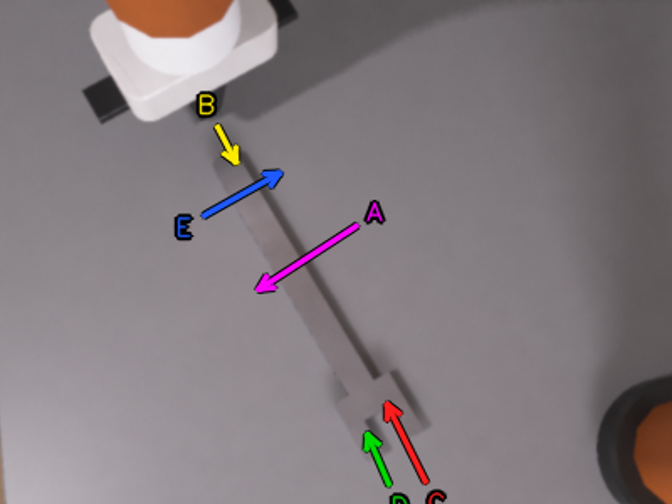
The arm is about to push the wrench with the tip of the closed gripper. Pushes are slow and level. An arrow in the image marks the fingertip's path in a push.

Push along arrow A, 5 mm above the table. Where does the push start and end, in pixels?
From (356, 226) to (258, 289)

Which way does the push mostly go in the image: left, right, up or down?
left

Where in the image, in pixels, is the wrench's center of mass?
(314, 311)

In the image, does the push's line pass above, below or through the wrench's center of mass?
Above it

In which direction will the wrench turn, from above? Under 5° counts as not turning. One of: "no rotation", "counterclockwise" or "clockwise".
counterclockwise
